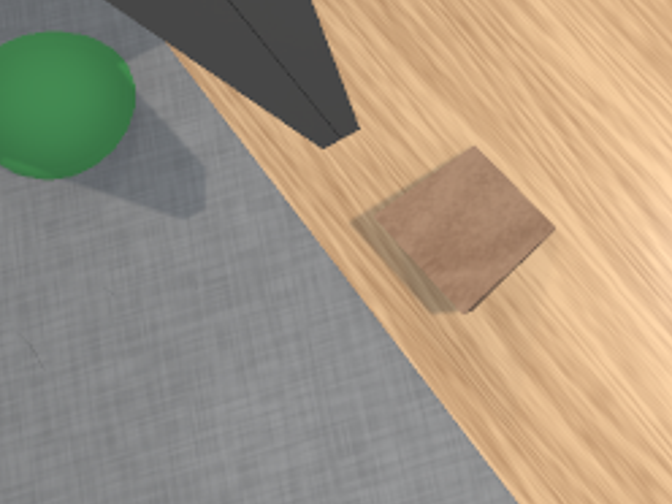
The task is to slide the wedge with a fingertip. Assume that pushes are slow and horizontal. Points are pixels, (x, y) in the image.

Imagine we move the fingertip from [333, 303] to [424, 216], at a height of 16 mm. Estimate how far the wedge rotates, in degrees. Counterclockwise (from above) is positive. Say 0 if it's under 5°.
-33
